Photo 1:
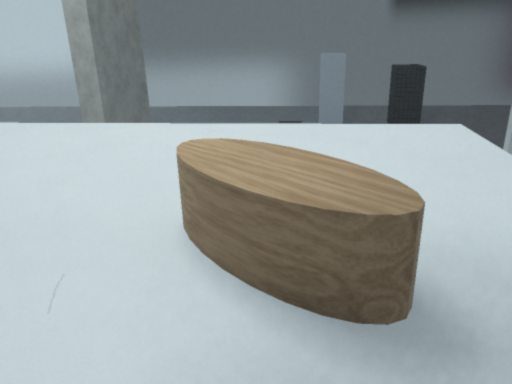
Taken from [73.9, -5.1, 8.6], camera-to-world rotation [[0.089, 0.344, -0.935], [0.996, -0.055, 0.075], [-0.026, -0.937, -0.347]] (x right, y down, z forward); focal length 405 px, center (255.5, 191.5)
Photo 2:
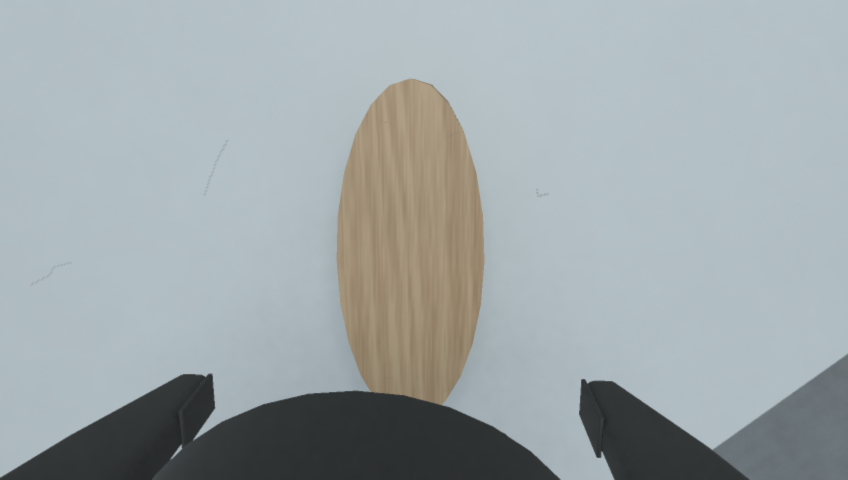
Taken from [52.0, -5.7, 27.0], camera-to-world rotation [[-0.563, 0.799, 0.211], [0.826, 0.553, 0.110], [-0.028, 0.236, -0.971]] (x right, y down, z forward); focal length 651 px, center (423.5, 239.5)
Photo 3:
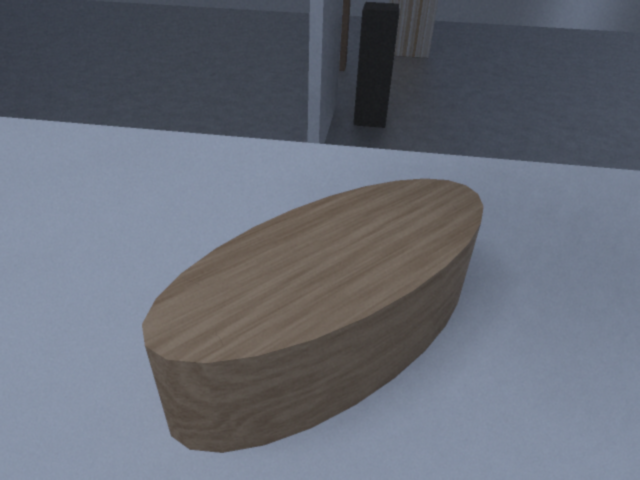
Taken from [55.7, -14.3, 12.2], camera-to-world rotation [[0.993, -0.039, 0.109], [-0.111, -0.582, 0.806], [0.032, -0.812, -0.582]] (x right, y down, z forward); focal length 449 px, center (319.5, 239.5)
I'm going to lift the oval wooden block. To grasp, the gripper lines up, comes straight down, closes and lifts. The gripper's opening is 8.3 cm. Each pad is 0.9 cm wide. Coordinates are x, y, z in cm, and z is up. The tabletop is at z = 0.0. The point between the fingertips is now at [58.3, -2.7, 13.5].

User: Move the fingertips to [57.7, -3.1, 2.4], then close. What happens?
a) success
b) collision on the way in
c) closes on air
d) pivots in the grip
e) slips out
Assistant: a

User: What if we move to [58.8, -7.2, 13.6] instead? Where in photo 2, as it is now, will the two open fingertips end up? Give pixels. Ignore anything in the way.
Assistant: [26, 302] and [400, 307]

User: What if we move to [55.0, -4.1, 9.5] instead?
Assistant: [278, 207] and [581, 209]

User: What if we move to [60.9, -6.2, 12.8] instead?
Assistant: [45, 381] and [388, 387]
